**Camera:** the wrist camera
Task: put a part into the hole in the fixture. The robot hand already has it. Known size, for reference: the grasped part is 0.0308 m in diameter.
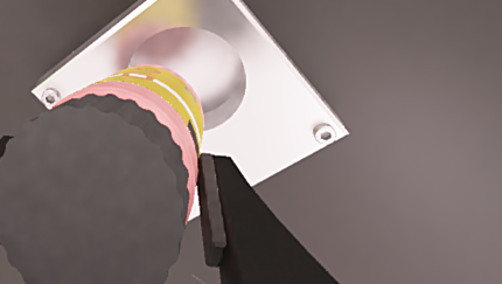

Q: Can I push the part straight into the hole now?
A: No. Tilt the part's tail end 6 deg right and 20 deg farther from the camera, pivoting on its leading end. Move the part 10.2 mm right and 3.8 mm closer to the camera. Then push it straight in.
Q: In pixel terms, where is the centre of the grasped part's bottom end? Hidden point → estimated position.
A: (149, 117)
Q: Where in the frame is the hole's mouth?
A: (185, 82)
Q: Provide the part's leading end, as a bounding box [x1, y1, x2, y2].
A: [104, 70, 196, 164]
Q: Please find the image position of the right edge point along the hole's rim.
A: (246, 86)
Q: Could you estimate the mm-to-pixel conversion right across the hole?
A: 3.2
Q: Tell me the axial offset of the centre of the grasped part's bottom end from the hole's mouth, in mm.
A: 15.9 mm
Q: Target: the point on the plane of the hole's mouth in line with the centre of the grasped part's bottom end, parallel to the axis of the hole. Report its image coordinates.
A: (152, 90)
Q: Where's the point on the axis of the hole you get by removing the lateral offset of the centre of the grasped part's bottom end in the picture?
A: (186, 108)
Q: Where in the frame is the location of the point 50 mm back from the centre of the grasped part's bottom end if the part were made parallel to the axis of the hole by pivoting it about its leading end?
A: (131, 271)
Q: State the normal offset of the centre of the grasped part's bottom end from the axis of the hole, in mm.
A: 10.9 mm
